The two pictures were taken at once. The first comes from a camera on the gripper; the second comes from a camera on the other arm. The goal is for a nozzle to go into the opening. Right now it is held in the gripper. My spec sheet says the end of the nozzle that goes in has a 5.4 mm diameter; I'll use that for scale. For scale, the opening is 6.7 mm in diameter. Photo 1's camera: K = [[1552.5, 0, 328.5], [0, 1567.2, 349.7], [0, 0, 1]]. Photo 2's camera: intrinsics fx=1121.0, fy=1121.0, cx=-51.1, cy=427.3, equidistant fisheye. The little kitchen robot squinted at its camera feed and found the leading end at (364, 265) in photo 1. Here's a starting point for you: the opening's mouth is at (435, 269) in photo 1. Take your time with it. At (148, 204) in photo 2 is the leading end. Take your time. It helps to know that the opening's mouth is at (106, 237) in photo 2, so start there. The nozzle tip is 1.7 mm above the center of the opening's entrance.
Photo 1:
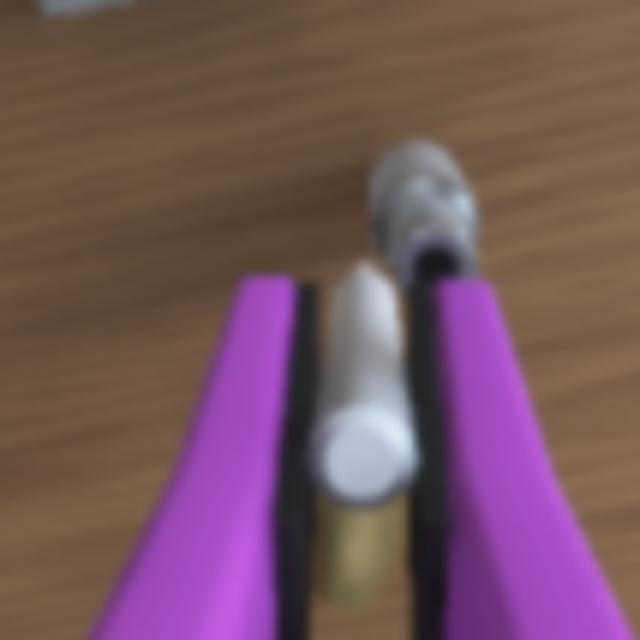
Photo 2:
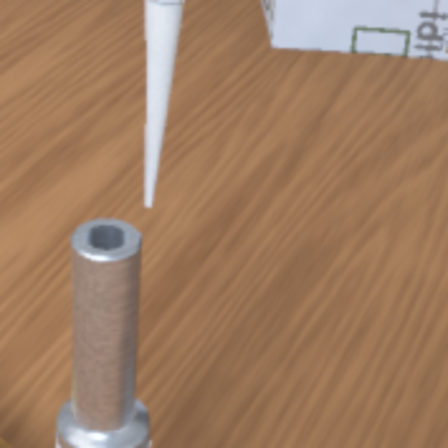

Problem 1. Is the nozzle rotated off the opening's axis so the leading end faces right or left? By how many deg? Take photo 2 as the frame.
3° left
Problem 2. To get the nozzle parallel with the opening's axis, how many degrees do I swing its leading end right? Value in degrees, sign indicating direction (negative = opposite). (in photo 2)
3
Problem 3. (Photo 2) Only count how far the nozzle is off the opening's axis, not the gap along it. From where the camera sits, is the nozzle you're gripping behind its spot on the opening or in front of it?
Behind
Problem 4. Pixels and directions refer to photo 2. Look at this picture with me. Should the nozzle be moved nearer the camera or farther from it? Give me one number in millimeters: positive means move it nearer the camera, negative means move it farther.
+6.9 mm
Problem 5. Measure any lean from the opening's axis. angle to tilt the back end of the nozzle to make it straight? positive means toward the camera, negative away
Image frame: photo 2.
-2°
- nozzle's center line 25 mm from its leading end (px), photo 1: (363, 287)
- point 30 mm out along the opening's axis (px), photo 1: (446, 312)
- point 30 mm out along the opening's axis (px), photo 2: (106, 65)
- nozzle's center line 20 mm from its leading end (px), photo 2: (157, 97)
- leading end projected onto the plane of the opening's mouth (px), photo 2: (148, 213)
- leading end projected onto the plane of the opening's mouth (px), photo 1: (364, 263)
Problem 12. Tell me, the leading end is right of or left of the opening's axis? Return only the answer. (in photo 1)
left
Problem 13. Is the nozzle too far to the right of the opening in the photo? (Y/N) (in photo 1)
N
